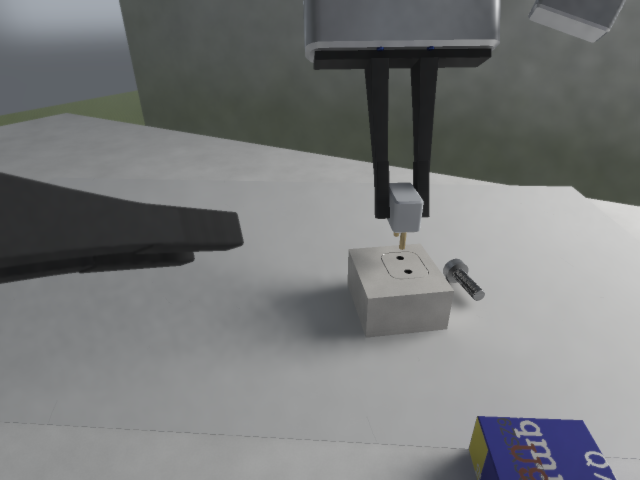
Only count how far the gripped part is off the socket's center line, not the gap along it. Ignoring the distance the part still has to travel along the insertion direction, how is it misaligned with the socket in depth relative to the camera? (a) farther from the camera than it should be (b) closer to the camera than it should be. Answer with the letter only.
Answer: a
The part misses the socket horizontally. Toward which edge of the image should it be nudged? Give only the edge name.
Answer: right
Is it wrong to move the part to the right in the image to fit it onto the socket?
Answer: No
